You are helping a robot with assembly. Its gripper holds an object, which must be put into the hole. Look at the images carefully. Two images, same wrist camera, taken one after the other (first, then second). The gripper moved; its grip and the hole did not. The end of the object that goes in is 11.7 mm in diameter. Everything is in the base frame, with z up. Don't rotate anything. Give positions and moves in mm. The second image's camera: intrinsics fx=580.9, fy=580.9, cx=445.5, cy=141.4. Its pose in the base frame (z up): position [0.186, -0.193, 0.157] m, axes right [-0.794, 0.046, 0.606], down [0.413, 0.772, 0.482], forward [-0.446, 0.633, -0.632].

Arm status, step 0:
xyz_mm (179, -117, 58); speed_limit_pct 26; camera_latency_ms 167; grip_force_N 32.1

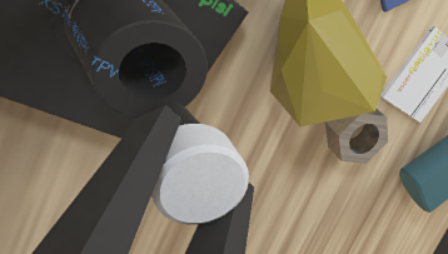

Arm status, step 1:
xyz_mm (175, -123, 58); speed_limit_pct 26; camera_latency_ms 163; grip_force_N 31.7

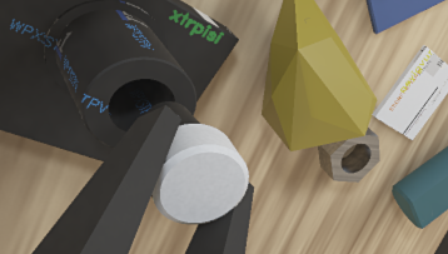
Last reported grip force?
31.7 N

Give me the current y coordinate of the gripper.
-123 mm

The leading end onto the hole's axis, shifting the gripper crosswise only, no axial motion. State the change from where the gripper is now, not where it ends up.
(3, -4, 0)

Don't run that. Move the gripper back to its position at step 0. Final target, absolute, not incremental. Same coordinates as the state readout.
(179, -117, 58)
